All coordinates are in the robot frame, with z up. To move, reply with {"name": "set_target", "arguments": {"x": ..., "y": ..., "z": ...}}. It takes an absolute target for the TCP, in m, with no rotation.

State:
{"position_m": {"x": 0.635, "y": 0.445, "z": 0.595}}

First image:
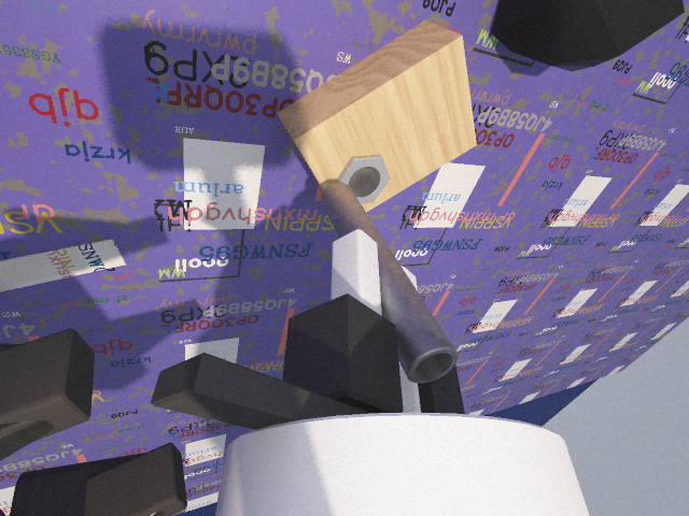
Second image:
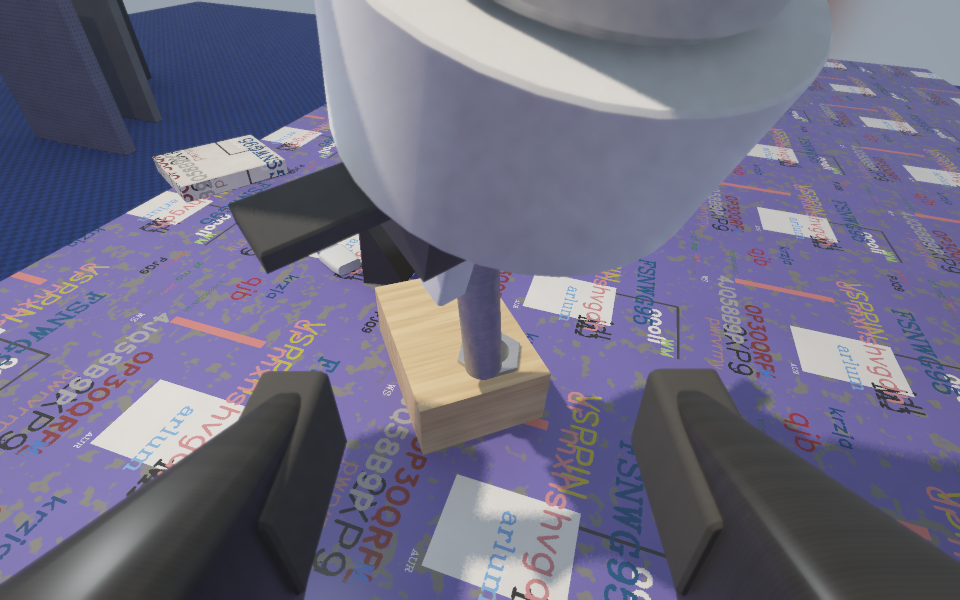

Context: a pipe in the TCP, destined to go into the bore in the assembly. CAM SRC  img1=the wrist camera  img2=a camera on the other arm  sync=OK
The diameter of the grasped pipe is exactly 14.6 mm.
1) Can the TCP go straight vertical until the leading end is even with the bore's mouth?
{"name": "set_target", "arguments": {"x": 0.635, "y": 0.445, "z": 0.584}}

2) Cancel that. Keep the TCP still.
{"name": "set_target", "arguments": {"x": 0.635, "y": 0.445, "z": 0.595}}
